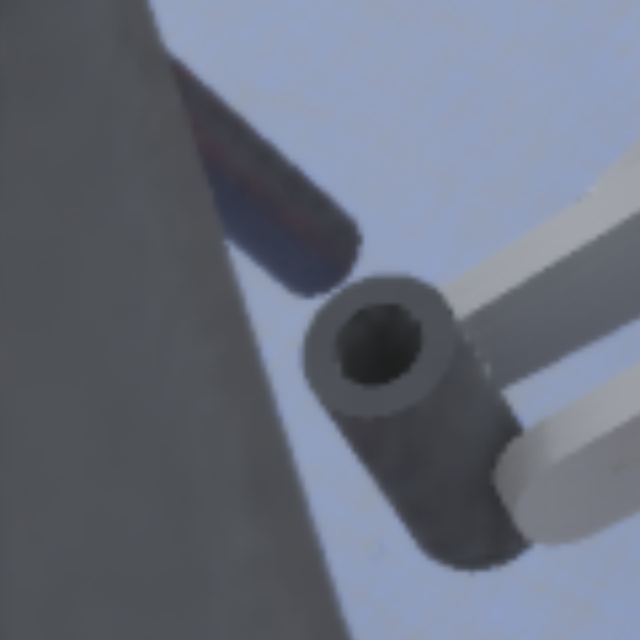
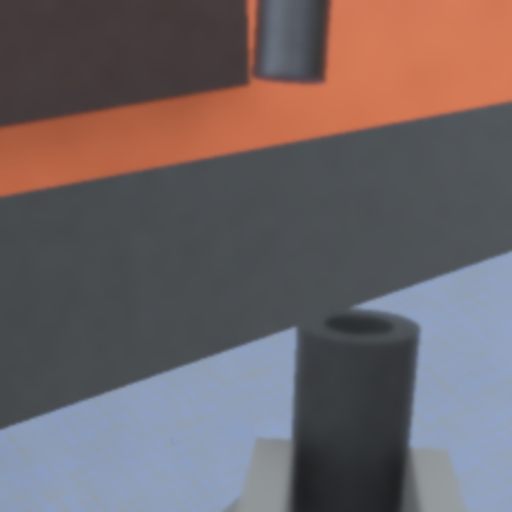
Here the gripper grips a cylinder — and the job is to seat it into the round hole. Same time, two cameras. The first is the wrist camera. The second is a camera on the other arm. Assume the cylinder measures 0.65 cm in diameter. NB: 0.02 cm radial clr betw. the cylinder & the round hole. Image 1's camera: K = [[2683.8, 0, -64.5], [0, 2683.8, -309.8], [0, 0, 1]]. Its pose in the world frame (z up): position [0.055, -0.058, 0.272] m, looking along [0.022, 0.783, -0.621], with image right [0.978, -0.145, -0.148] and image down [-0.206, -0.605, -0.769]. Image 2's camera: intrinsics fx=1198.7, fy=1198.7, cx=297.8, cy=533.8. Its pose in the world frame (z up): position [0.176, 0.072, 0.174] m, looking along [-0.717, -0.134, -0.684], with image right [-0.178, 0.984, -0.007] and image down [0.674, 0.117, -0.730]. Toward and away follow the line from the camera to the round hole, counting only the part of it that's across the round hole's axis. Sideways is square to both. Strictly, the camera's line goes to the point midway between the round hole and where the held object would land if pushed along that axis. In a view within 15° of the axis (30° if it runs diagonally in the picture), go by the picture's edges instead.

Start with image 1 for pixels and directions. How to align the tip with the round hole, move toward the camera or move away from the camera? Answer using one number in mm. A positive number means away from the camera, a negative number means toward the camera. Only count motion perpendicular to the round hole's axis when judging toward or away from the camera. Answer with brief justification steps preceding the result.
Image 1: tip at [318, 252], round hole at [377, 344]
Image 2: tip at [288, 79], round hole at [358, 324]
Let g be the gap along the axis, d the offset away from image 1's camera, and s the offset to the right in image 1
s ≈ 0.0 mm
In image 1 it looks 6.8 mm out along the axis: 0.6 g + 0.8 d = 6.8
In image 2 it looks 20.5 mm out along the axis: 0.96 g + 0.03 d - 0.27 s = 20.5
Solving: g = 21.6 mm, d = -7.7 mm
So: 7.7

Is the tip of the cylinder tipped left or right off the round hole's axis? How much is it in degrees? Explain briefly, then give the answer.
Tip at [318, 252]
10 mm back along its center line: [236, 180]
If it were straight, that would be at [262, 165]
The difference has a component of 29.9 px left
At about 15.92 px/mm, that's 29.9 / 15.92 = 1.9 mm
Its rear end leans asin(1.9 / 10) = 11° that way, so its tip points right
So: Right, 11°
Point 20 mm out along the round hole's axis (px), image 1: [277, 188]
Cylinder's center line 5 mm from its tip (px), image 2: [292, 17]
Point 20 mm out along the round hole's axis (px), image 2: [374, 102]
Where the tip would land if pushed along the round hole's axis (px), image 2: [278, 321]
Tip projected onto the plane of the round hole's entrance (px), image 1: [426, 420]
